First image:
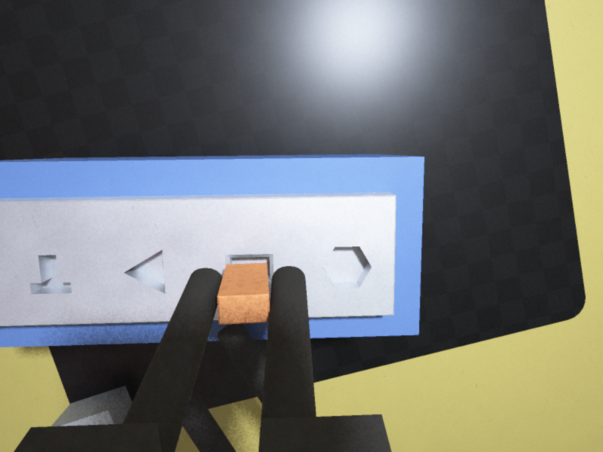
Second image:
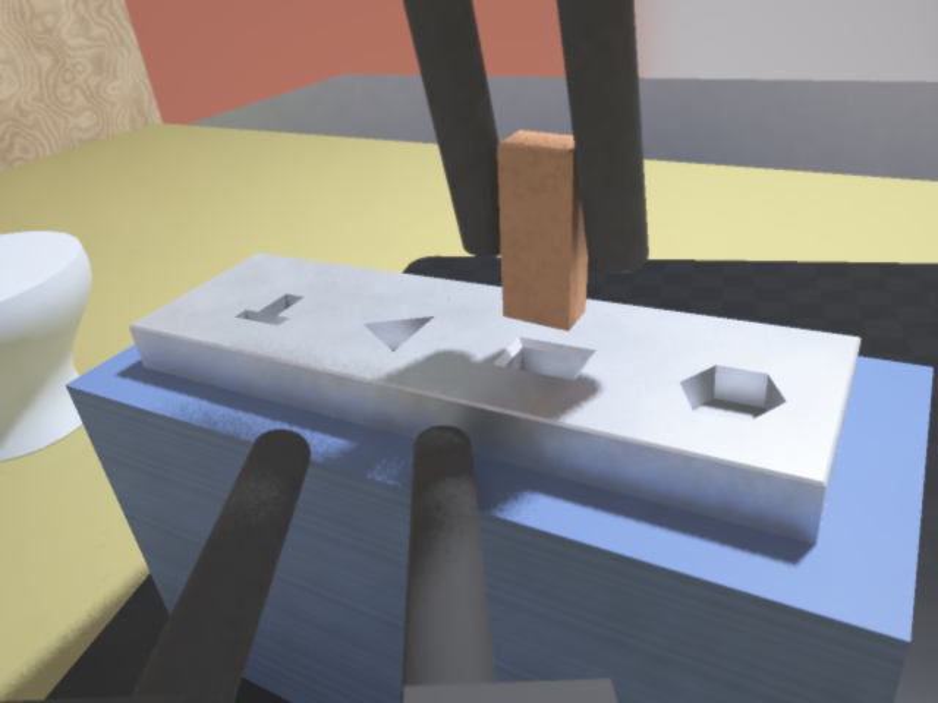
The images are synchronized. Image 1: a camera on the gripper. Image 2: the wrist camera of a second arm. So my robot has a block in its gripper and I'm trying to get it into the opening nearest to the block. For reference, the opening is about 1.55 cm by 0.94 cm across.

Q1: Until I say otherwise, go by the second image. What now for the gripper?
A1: Tilt the block's rear end 4° left, pivoting on its tip. Shift the block 0.9 mm to the near side. Then slide it straight in.
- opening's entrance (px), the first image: (249, 269)
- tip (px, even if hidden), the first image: (247, 274)
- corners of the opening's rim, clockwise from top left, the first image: (229, 258), (269, 257), (270, 281), (230, 282)
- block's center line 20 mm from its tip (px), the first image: (245, 291)
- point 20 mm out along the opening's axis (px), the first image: (244, 285)
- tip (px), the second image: (544, 315)
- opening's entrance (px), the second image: (545, 357)
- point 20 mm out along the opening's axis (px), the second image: (539, 270)
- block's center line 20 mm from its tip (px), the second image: (544, 224)
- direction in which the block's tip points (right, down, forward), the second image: [0.05, 0.84, 0.53]
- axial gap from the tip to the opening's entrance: 9.4 mm
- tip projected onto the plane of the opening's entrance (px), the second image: (546, 355)
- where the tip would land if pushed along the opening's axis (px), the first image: (249, 267)
